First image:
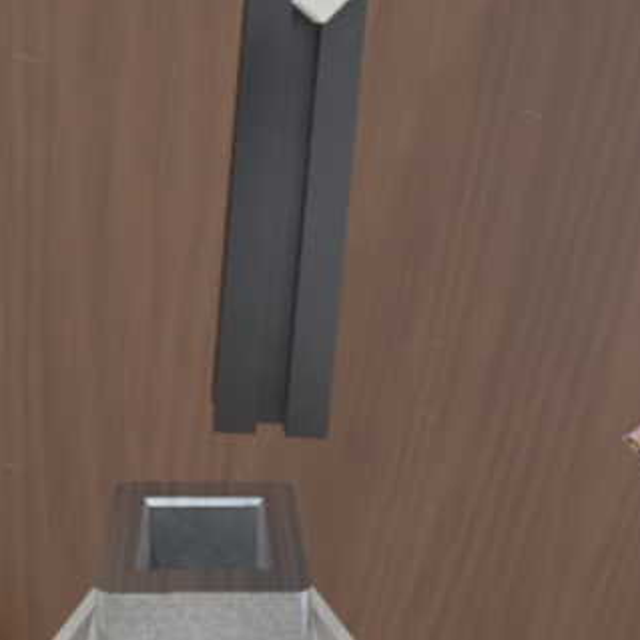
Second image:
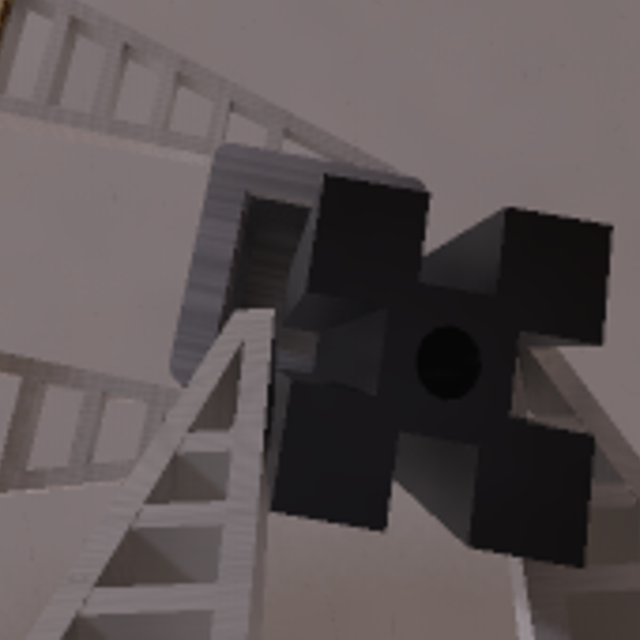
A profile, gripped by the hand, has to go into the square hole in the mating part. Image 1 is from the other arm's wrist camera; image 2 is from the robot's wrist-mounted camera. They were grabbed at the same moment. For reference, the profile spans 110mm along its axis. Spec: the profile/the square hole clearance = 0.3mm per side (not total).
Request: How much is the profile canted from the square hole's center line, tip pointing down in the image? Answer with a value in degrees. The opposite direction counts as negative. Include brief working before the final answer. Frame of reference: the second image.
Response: Tip at [345, 358]
50 mm back along its center line: [373, 359]
If it were straight, that would be at [344, 301]
The difference has a component of 58.0 px down in the image
At about 13.62 px/mm, that's 58.0 / 13.62 = 4.3 mm
Its rear end leans asin(4.3 / 50) = 5° that way, so its tip points up in the image
=> -5
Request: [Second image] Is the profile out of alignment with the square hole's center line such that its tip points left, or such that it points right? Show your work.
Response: Tip at [345, 358]
50 mm back along its center line: [373, 359]
If it were straight, that would be at [344, 301]
The difference has a component of 29.1 px right
At about 12.21 px/mm, that's 29.1 / 12.21 = 2.4 mm
Its rear end leans asin(2.4 / 50) = 3° that way, so its tip points left
=> left
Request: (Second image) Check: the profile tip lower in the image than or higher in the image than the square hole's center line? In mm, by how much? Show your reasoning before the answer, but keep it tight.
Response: Tip at [345, 358], square hole at [301, 277]
Gap along the axis ≈ 13.4 mm
Pushed straight in, it lands at [345, 369]
Its miss has a component of 92.9 px down in the image
Scale that way ≈ 9.58 px/mm
Offset = 92.9 / 9.58 = 9.7 mm
=> lower, 9.7 mm
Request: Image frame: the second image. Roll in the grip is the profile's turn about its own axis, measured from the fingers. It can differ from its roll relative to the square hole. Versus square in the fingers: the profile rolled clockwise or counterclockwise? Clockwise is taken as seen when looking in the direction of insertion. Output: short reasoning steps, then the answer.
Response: Across its tip, its midline runs from [334, 437] to [356, 282]
Square in the fingers, that would run from [348, 438] to [343, 281]
So it's rolled about 11° clockwise
=> clockwise
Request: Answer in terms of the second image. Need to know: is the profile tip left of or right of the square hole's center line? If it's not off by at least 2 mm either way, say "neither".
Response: right
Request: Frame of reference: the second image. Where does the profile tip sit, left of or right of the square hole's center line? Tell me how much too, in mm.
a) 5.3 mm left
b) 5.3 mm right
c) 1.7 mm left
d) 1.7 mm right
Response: b
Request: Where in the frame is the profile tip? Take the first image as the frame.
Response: [265, 414]
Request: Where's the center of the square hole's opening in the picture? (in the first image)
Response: [203, 531]
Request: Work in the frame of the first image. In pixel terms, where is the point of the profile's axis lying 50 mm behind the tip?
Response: [296, 57]
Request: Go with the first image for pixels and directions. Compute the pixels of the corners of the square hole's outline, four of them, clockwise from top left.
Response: [149, 500], [258, 500], [265, 565], [141, 566]
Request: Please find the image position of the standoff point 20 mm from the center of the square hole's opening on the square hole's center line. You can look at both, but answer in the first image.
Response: [204, 389]
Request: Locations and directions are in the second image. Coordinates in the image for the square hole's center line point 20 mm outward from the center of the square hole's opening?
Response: [297, 251]
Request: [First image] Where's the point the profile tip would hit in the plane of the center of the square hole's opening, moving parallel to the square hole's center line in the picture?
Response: [264, 504]
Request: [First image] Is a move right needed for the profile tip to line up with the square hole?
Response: no
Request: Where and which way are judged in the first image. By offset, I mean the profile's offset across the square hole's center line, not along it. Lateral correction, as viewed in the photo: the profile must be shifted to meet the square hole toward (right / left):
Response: Left
